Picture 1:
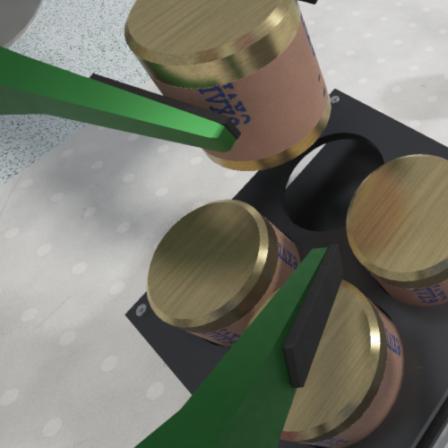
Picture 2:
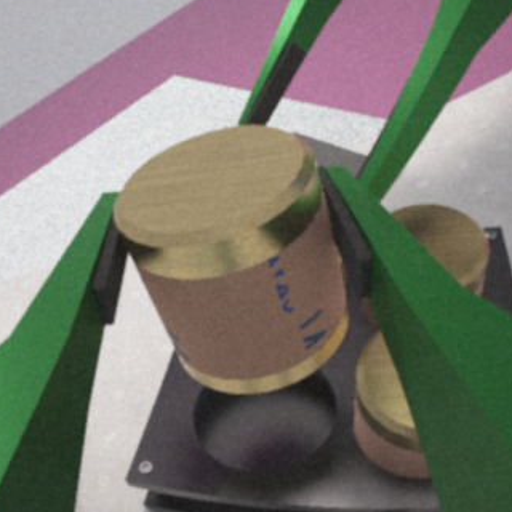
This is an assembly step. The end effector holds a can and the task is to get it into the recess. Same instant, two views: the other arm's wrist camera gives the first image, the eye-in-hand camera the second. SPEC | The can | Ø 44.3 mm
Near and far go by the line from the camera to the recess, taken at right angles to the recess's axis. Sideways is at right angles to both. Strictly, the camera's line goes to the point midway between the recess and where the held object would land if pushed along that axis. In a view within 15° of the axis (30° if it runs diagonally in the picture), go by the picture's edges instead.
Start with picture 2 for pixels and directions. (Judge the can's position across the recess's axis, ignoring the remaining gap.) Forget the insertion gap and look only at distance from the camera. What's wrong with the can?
Too close to the camera.

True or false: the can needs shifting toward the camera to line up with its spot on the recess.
False

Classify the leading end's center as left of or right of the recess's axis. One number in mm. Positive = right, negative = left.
3.6

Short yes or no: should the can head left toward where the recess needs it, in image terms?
Yes

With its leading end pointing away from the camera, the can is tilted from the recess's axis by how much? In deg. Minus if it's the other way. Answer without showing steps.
-6.1

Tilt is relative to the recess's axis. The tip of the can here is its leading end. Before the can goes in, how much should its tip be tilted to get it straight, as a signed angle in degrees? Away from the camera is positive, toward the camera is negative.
+6.1°

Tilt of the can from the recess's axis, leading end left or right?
Right

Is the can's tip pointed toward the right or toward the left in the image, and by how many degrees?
Toward the right, 6.2°

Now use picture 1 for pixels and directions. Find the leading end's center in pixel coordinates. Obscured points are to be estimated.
(267, 119)

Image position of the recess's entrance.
(331, 179)

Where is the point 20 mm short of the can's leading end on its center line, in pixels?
(245, 77)

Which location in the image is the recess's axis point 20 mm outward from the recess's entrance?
(312, 154)

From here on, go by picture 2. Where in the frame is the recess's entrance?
(264, 409)

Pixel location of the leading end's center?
(263, 329)

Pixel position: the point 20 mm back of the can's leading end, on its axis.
(243, 273)

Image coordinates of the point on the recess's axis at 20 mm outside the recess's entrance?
(258, 377)

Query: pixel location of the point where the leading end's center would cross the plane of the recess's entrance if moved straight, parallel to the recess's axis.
(277, 416)

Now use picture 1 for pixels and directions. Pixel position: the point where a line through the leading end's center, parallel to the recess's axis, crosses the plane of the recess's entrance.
(320, 185)

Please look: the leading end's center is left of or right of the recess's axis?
Left
